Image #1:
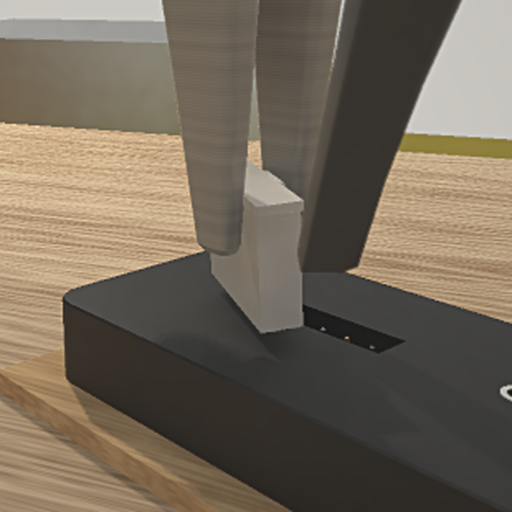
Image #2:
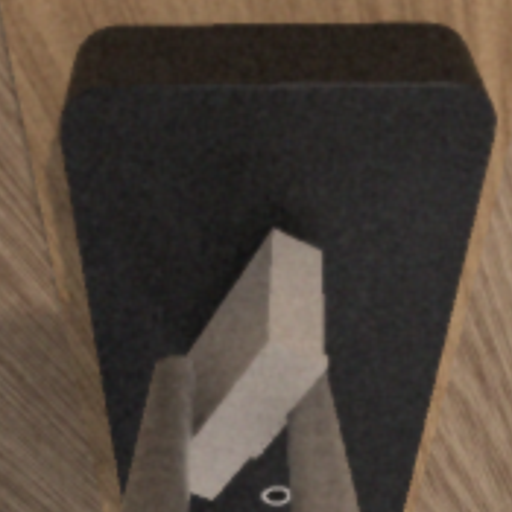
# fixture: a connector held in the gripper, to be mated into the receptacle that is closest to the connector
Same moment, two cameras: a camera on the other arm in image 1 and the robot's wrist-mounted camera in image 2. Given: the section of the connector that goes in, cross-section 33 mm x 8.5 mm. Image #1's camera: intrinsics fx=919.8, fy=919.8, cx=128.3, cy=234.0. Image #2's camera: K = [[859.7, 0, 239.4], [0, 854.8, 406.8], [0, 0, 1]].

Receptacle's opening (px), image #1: (323, 322)
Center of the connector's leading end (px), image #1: (253, 298)
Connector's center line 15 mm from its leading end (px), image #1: (251, 231)
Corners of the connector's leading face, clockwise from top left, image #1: (211, 274), (247, 268), (302, 327), (261, 334)
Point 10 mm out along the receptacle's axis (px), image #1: (326, 275)
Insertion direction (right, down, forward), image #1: [0.01, 0.96, 0.29]
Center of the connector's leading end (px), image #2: (246, 310)
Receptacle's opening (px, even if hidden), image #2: (284, 354)
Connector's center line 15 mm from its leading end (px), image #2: (241, 374)
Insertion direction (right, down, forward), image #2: [-0.02, -0.74, 0.67]
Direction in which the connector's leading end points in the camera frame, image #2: [0.06, -0.73, 0.68]
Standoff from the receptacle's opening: 3.0 mm
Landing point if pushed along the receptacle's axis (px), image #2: (246, 298)
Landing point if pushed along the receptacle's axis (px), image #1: (253, 312)
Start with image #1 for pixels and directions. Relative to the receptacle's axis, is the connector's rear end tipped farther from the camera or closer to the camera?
Closer
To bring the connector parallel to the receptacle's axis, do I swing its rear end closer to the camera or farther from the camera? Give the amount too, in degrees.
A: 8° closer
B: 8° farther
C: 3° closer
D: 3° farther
D
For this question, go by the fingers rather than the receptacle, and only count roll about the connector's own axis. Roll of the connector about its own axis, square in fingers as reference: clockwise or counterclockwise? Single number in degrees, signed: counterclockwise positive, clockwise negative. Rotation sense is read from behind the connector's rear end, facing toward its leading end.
-28
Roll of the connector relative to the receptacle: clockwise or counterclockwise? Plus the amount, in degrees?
28° clockwise
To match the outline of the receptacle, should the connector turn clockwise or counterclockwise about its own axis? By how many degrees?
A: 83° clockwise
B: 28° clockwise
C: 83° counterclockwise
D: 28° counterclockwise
D
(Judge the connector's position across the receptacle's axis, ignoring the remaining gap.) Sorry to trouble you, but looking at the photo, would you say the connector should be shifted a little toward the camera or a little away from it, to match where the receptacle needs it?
toward
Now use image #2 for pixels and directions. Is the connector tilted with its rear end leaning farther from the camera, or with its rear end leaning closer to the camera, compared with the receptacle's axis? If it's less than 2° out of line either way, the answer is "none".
none
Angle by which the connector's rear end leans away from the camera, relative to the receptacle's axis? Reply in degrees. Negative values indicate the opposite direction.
-1
